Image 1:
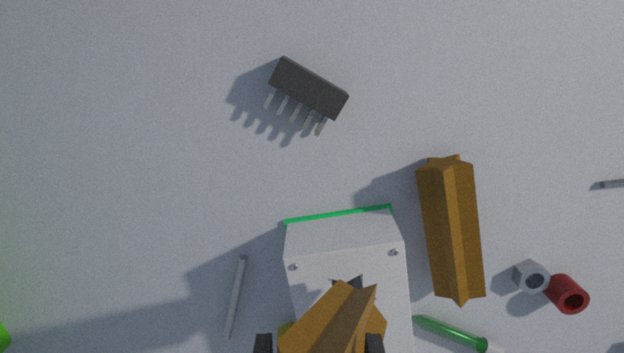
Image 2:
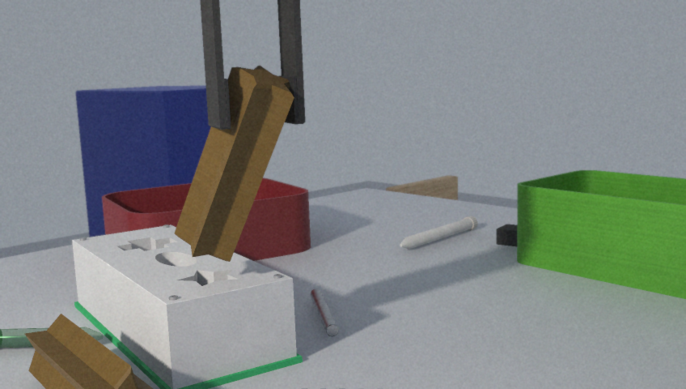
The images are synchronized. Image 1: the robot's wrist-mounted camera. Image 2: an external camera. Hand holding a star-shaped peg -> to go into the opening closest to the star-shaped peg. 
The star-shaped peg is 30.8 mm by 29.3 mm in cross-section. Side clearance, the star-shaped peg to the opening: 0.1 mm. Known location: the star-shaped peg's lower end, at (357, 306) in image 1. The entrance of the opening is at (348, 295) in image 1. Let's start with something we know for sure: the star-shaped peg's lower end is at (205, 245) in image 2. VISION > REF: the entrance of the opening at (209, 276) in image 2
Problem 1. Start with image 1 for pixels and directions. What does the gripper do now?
Swing the star-shaped peg's back end 11.4° right and 26.5° farther from the camera, pivoting on its tip. Turn it 9.6° counterclockwise, as seen from its back end. Move the star-shaped peg 3.7 mm left and 6.8 mm farther from the camera. Then slide it straight in.
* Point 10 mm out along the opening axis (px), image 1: (350, 307)
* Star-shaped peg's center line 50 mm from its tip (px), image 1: (337, 342)
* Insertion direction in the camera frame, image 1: [0.00, -0.34, 0.94]
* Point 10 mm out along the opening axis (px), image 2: (208, 257)
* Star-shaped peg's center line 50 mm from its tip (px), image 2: (237, 158)
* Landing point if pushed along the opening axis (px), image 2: (208, 281)
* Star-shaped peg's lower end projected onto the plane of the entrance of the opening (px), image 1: (353, 284)
